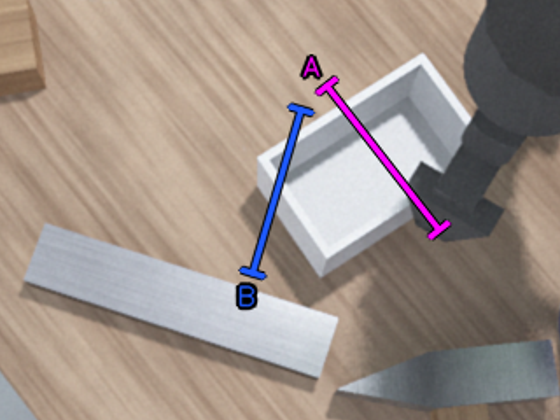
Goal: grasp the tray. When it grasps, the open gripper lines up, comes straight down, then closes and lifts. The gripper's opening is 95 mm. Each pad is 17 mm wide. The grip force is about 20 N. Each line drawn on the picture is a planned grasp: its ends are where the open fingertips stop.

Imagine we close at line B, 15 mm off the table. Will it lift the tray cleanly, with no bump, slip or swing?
No.
